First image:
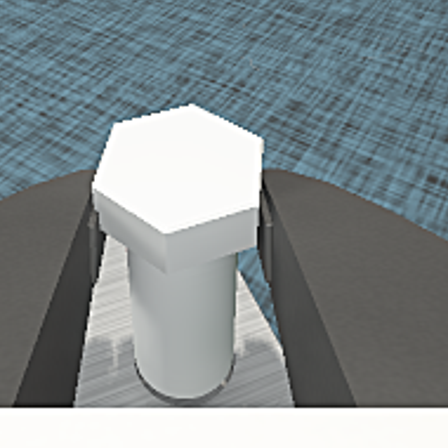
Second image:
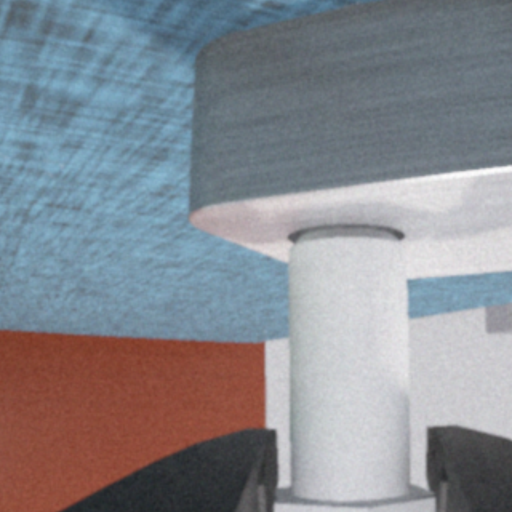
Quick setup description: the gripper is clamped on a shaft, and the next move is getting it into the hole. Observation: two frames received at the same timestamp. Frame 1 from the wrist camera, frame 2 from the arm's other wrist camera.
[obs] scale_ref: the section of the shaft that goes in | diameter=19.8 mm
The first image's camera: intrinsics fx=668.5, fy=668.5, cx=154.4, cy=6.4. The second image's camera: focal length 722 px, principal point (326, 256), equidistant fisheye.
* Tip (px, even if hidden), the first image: (183, 354)
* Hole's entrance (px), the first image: (184, 355)
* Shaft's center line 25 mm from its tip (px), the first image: (182, 272)
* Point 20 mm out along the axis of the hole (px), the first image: (183, 290)
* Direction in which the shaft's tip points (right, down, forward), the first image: [0.03, 0.87, 0.50]
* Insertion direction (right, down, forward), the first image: [0.03, 0.87, 0.50]
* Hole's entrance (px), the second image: (346, 237)
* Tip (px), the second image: (346, 238)
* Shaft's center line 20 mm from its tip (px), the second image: (348, 356)
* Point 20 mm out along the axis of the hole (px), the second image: (348, 355)
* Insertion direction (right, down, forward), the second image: [-0.01, -0.98, 0.19]
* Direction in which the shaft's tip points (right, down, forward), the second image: [-0.01, -0.98, 0.19]
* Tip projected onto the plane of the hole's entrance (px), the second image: (346, 237)
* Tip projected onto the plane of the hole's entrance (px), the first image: (183, 355)
